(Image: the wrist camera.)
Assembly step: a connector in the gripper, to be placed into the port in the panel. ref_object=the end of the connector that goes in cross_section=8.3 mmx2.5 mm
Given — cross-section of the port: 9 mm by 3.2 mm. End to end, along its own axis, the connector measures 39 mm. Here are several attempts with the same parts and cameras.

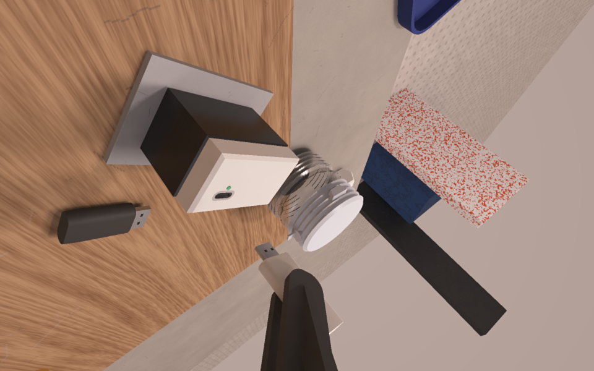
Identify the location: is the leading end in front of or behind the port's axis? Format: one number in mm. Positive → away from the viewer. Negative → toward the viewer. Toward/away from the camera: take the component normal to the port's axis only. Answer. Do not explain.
0.0
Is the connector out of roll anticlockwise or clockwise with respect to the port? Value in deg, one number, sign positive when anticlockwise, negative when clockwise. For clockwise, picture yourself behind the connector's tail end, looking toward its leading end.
0
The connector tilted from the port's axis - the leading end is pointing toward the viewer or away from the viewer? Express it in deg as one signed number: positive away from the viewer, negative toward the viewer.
0
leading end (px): (262, 245)
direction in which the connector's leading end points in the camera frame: [-0.62, -0.68, 0.40]

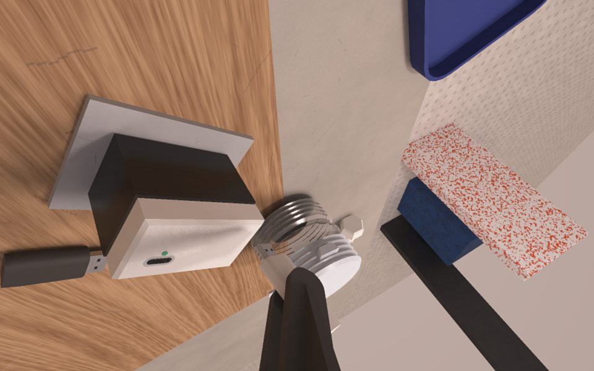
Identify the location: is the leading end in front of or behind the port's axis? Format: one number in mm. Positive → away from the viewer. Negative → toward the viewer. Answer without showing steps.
+4.0
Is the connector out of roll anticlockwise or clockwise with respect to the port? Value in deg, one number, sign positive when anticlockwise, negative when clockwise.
-11
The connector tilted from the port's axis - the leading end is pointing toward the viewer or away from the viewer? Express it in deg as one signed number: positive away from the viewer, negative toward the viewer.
-4
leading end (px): (261, 245)
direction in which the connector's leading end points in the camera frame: [-0.62, -0.68, 0.40]

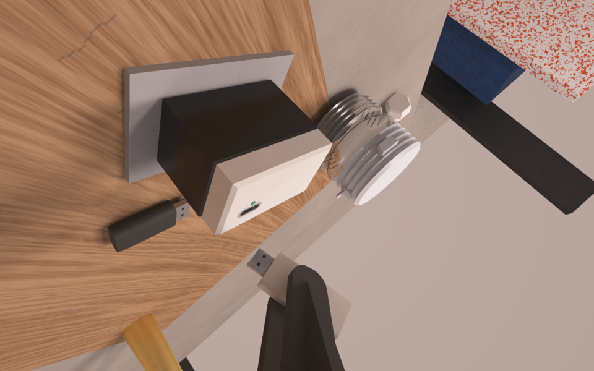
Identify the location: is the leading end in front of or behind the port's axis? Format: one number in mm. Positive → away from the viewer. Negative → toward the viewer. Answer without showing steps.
+0.7
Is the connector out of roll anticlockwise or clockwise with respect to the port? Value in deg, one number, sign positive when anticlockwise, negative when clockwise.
+3
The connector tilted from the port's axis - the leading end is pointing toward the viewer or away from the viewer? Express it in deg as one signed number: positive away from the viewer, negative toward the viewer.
-12
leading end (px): (252, 256)
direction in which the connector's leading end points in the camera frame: [-0.81, -0.58, 0.04]
